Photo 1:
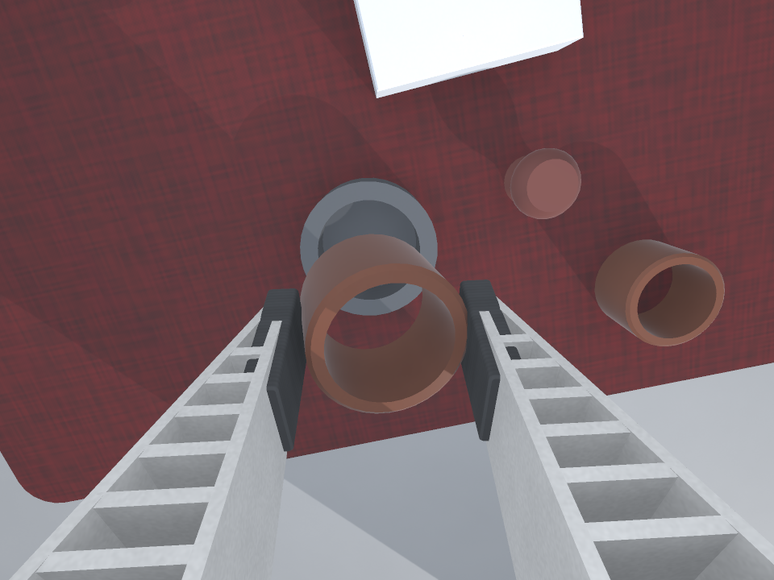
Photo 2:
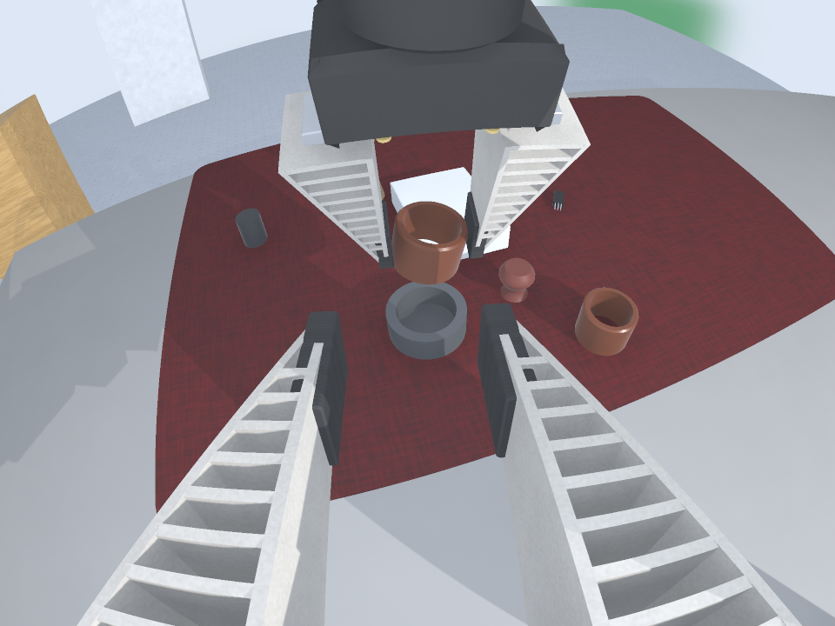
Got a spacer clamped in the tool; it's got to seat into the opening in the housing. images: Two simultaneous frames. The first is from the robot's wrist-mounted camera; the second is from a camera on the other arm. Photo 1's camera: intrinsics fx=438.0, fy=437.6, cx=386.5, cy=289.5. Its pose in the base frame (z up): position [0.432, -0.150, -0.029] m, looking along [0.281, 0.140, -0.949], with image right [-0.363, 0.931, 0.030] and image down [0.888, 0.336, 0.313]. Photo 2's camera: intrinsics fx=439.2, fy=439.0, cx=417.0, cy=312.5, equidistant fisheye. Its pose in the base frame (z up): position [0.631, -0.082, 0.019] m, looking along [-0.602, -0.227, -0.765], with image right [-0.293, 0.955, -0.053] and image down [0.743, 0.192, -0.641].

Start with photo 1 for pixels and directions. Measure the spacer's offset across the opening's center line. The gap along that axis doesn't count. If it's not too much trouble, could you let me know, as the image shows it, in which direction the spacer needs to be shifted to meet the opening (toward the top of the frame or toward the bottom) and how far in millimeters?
Toward the top of the frame, 3 mm
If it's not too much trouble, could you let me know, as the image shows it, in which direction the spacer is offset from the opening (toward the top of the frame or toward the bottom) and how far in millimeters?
Toward the bottom of the frame, 3 mm
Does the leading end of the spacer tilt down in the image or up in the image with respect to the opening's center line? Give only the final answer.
up
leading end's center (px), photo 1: (370, 301)
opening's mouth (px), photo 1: (369, 251)
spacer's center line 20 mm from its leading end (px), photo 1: (386, 335)
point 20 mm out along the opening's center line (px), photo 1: (368, 266)
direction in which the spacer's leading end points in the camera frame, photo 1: [-0.22, -0.37, 0.90]
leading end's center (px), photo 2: (424, 258)
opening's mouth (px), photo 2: (426, 309)
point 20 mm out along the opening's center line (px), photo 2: (424, 286)
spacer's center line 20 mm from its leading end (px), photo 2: (430, 230)
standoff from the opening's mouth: 45 mm
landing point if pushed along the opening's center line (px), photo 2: (427, 312)
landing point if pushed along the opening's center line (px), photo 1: (370, 259)
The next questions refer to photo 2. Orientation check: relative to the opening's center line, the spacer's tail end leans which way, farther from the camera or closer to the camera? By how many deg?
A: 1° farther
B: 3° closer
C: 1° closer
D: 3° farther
B
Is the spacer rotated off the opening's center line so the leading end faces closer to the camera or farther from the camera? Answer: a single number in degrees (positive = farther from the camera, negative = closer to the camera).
3
